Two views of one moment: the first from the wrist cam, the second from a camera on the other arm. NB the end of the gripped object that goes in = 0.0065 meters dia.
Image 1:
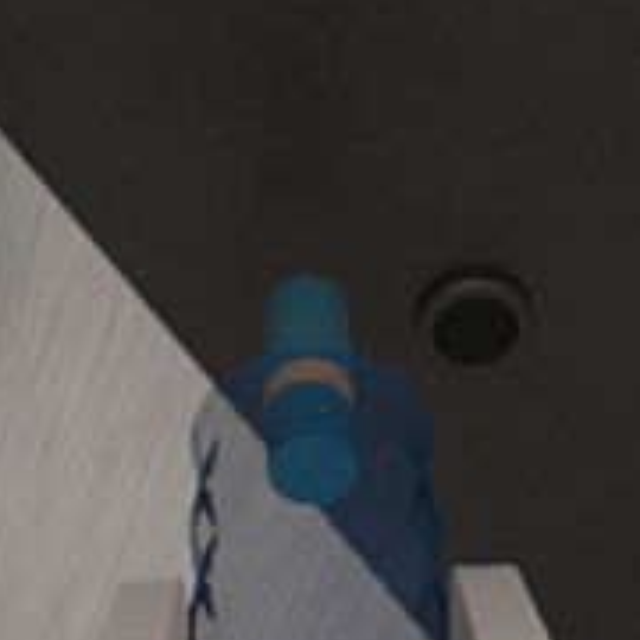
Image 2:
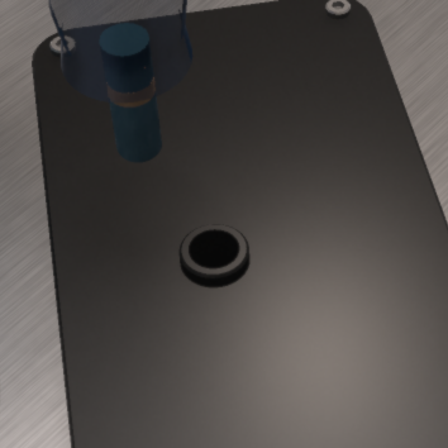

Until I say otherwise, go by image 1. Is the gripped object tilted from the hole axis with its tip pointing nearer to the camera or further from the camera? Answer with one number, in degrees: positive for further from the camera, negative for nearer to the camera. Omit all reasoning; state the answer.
0
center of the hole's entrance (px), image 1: [475, 331]
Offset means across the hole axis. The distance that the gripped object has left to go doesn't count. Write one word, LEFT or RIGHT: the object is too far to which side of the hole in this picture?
LEFT
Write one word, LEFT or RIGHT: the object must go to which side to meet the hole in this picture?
RIGHT
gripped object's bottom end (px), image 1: [305, 308]
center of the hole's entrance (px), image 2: [214, 248]
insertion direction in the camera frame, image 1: [-0.03, -0.72, 0.69]
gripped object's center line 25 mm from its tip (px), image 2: [119, 3]
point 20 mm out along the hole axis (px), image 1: [498, 489]
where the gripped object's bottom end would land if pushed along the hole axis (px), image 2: [145, 183]
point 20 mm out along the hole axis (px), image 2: [205, 147]
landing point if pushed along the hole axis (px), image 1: [303, 253]
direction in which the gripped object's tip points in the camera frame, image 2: [0.02, 0.58, 0.81]
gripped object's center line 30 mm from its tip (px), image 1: [316, 575]
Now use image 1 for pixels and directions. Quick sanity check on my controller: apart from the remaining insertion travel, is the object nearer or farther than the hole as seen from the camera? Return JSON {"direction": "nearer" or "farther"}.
{"direction": "nearer"}
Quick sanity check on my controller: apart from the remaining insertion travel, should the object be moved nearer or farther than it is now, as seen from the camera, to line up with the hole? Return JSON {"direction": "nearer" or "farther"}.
{"direction": "farther"}
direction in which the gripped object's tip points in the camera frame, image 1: [-0.03, -0.72, 0.70]
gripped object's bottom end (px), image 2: [139, 147]
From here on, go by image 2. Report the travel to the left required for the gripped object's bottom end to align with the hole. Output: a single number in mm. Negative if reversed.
-8.8
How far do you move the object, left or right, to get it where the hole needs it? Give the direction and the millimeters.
8.8 mm right
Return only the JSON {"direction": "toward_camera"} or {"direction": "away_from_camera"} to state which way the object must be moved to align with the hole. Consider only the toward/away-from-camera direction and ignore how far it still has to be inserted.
{"direction": "toward_camera"}
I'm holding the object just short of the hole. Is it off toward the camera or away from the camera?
It's off away from the camera.
